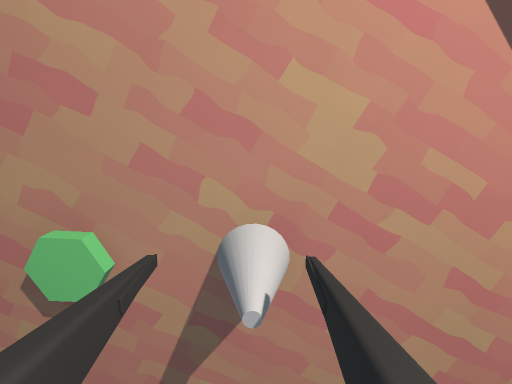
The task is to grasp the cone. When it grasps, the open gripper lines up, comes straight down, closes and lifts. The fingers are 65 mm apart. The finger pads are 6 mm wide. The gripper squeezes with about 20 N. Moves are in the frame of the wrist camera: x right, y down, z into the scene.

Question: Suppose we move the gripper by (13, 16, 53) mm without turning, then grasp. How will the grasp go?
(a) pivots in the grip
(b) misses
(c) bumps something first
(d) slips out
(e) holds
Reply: e

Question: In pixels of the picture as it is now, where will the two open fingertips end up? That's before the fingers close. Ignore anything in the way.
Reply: (210, 262) and (310, 263)

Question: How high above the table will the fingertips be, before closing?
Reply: 14 mm
